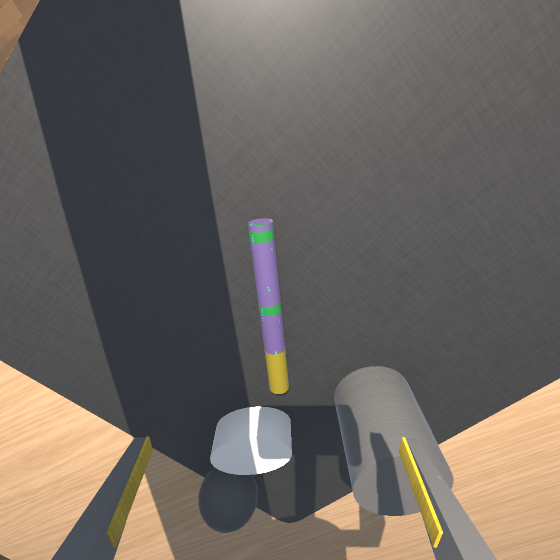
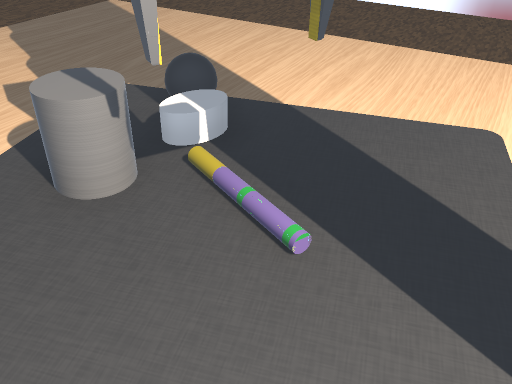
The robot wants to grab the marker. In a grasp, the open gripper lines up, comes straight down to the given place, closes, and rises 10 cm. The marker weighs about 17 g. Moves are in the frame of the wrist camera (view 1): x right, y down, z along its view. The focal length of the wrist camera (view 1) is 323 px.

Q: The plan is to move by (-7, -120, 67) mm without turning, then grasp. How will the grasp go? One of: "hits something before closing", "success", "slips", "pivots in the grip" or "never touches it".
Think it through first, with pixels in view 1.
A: Open fingertips: (183, 197) and (349, 198)
Their height above the table: 4 mm
Way in: clear.
Between the pads: nothing. They close 9 mm to the side of it.
Answer: never touches it
